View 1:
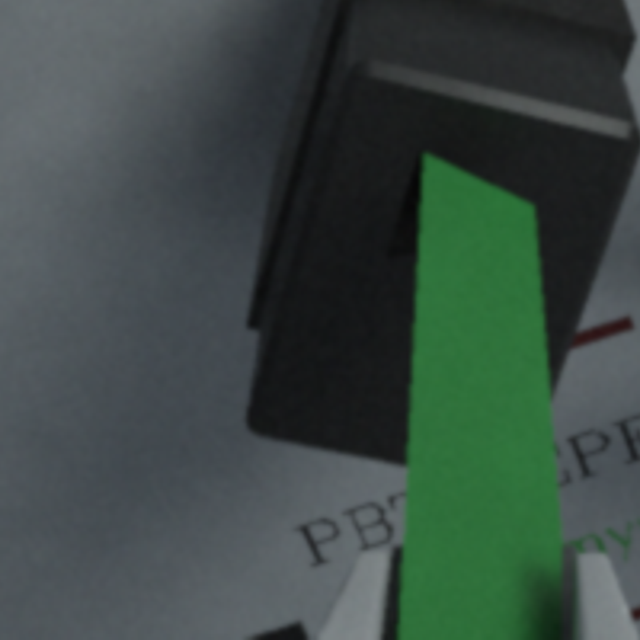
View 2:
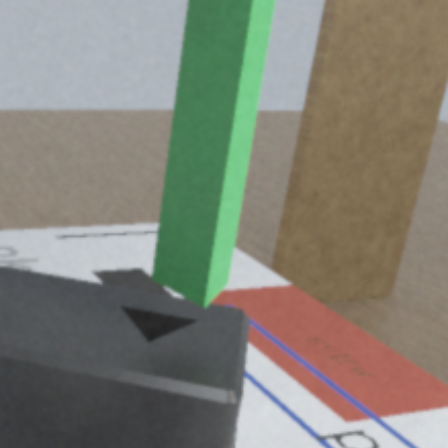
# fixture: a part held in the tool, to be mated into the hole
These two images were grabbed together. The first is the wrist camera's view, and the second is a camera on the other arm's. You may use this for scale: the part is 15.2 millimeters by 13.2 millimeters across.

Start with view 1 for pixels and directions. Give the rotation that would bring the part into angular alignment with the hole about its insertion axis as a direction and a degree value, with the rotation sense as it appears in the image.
clockwise 17 deg
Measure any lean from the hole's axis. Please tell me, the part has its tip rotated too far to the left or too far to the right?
Too far to the right.
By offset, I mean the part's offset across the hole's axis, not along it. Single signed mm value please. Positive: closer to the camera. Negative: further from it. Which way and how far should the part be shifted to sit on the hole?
-5.7
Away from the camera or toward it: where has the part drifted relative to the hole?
Toward it
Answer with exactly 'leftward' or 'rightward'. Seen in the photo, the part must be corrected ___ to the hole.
leftward
